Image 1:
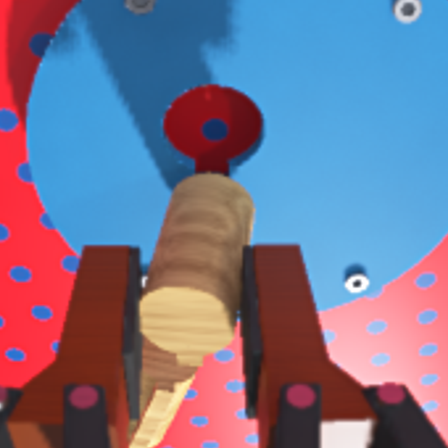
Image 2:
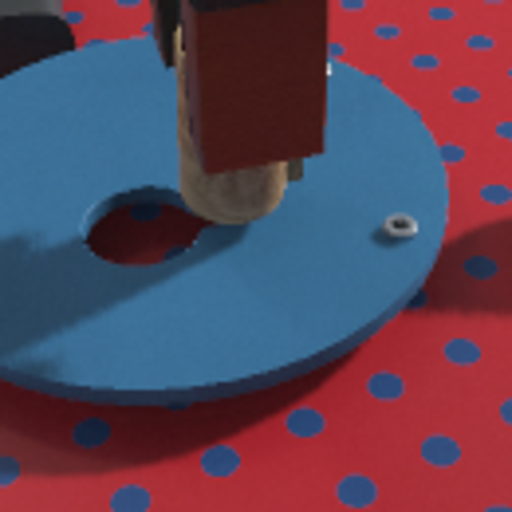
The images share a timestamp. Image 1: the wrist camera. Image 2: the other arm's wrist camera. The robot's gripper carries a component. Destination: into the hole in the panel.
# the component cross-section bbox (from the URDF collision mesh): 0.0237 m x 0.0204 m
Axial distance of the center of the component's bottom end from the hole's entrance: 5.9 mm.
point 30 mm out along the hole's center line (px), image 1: [217, 210]
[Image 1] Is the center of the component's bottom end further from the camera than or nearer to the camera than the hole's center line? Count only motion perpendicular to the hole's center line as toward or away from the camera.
further
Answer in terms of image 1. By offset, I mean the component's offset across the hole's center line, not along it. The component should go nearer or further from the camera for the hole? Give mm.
Nearer, 18 mm.
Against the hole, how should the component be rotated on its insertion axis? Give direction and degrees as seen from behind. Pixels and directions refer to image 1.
Clockwise 4°
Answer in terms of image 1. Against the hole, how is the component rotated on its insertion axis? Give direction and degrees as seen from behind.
Anticlockwise 4°
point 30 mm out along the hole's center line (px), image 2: [126, 96]
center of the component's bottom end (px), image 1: [212, 208]
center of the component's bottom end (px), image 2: [232, 184]
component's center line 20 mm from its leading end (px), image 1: [198, 265]
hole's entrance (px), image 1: [213, 129]
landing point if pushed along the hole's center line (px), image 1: [211, 193]
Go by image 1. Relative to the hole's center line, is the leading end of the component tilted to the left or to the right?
right
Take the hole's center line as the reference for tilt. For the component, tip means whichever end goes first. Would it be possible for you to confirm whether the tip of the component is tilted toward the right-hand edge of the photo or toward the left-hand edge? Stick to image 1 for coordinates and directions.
It is tilted toward the right-hand edge.
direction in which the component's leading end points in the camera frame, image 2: [-0.02, 0.66, 0.75]
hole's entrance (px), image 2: [142, 224]
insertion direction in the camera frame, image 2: [0.04, 0.77, 0.63]
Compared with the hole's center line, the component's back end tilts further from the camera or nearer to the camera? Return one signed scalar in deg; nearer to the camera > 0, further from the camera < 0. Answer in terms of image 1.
-1
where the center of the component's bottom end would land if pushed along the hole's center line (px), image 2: [233, 207]
